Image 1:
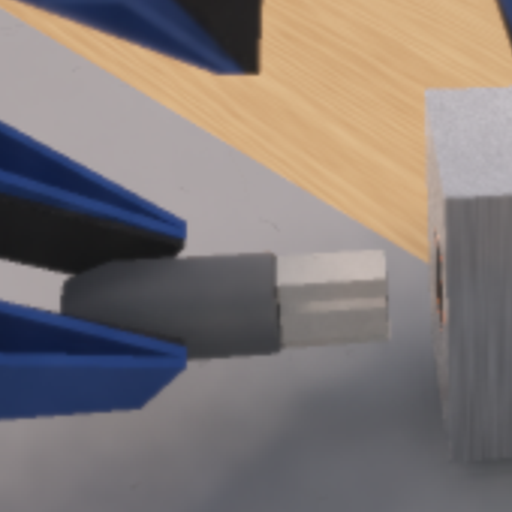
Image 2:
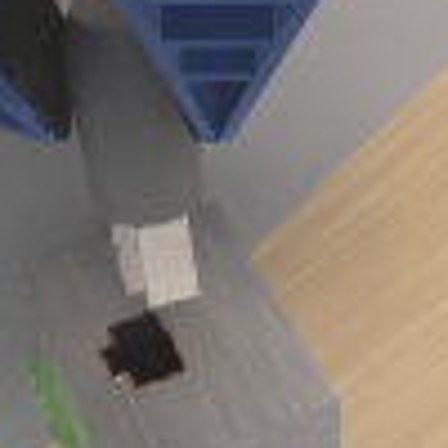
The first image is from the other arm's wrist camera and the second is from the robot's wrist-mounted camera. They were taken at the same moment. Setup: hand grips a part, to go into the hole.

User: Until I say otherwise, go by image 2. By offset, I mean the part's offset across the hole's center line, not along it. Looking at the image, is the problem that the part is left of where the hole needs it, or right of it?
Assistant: It's right of it.
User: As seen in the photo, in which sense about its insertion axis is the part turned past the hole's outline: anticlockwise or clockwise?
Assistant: clockwise
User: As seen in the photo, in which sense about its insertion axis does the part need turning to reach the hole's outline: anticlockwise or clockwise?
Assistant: anticlockwise
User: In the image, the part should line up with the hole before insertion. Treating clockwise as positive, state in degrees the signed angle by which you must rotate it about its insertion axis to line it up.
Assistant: -6.1°
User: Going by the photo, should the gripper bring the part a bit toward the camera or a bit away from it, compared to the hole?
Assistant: A bit toward the camera, 7 mm.
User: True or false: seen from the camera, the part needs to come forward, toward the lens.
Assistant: True
